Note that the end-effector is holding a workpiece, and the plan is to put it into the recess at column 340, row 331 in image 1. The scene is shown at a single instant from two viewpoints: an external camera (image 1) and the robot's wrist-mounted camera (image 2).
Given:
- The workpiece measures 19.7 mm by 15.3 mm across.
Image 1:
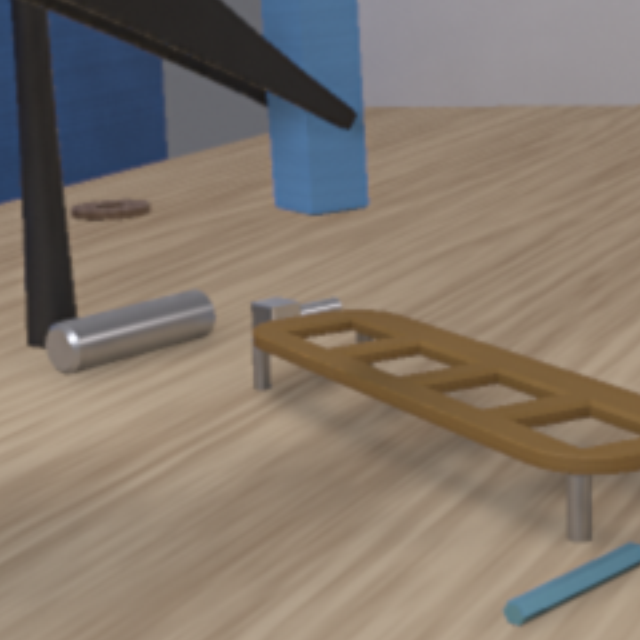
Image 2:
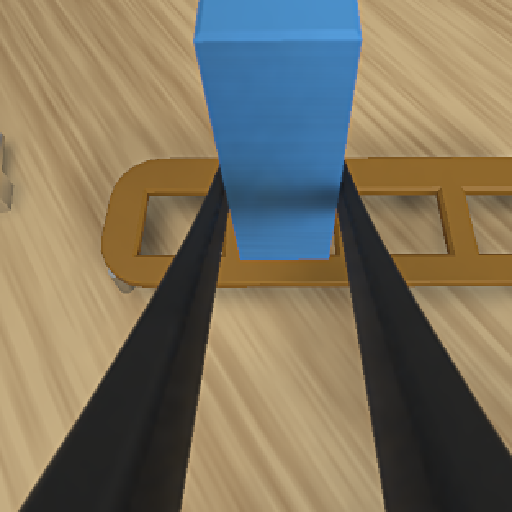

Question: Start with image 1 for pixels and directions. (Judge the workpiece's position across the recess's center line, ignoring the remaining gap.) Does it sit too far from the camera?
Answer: No.

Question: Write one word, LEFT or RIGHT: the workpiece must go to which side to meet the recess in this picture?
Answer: RIGHT

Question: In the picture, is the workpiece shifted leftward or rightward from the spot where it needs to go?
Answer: It's shifted leftward.

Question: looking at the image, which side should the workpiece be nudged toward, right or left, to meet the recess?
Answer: right
